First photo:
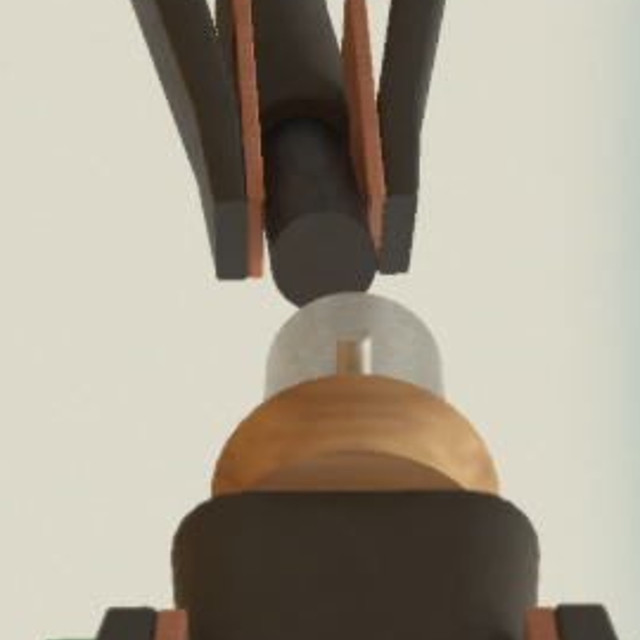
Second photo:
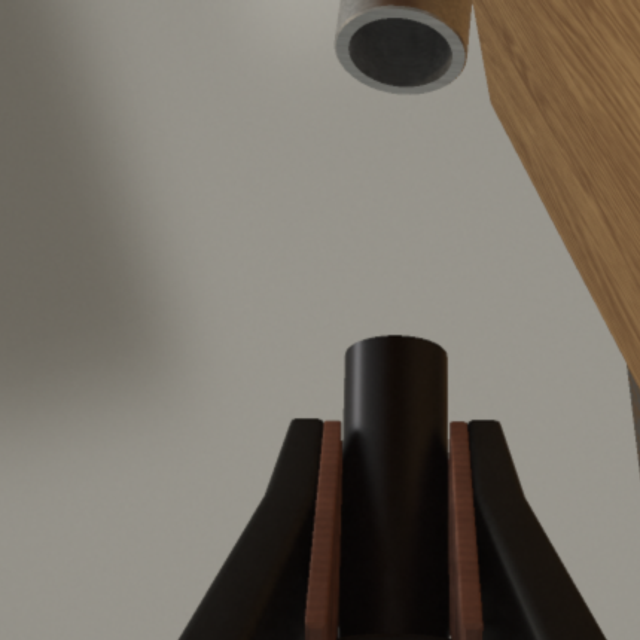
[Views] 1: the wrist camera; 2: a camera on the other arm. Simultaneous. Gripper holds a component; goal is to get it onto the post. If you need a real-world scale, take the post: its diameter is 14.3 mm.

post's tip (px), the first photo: (324, 263)
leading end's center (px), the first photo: (354, 373)
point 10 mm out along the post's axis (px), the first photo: (330, 292)
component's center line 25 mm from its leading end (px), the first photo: (354, 482)
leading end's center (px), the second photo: (400, 53)
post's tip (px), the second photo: (396, 356)
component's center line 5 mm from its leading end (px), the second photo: (403, 26)
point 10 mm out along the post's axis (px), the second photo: (396, 292)
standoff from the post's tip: 47 mm
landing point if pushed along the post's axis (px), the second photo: (398, 341)
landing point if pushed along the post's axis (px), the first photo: (321, 225)
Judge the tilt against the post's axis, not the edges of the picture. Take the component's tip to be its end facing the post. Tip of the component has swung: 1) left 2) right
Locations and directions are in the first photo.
2
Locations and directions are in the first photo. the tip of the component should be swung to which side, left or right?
left
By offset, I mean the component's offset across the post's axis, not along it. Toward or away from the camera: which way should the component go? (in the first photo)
Away from the camera
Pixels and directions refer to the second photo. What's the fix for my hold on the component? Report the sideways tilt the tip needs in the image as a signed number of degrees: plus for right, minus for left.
5°
